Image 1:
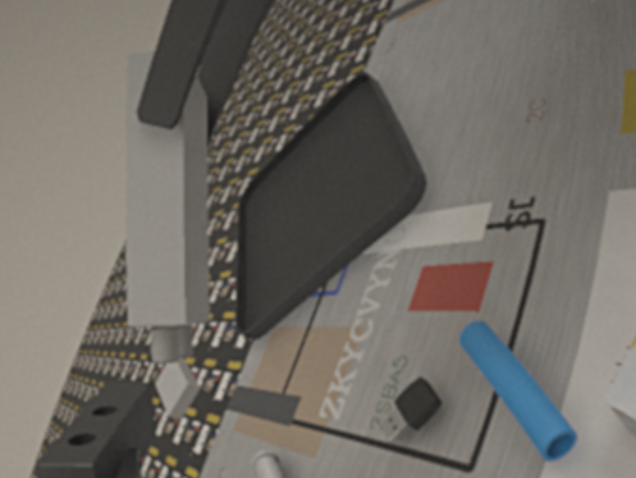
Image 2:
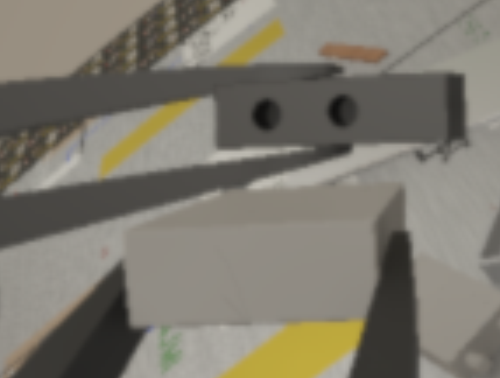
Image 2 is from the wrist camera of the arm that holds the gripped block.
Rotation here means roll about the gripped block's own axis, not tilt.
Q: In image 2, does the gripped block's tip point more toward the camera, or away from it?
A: away
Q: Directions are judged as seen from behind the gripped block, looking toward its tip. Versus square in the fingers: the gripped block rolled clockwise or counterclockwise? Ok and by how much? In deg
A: 0°
